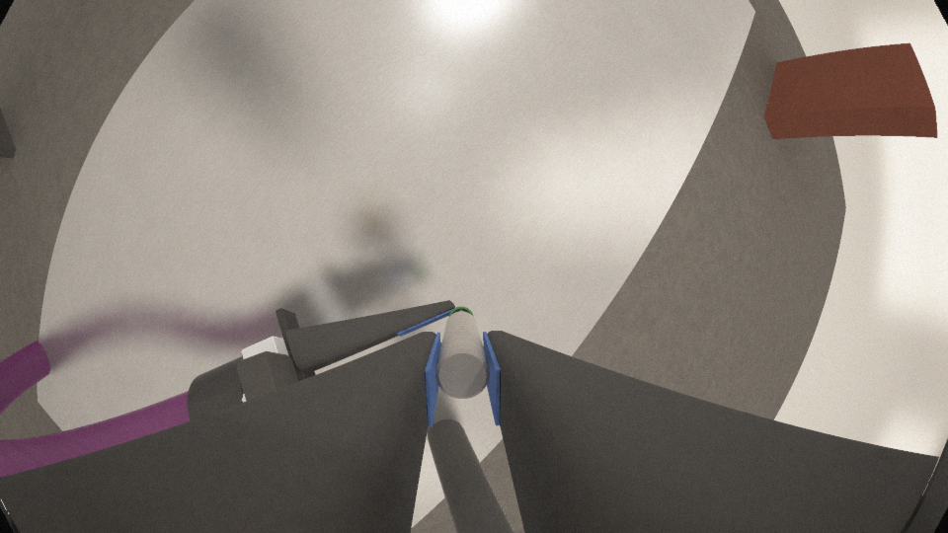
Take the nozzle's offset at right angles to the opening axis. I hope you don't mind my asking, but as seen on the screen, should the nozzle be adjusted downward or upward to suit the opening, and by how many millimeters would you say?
Downward, 4 mm

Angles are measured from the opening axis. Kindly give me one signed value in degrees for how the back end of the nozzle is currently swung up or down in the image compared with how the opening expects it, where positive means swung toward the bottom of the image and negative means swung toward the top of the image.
+17°

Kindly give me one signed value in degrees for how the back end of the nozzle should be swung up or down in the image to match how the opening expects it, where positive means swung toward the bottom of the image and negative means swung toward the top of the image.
-17°
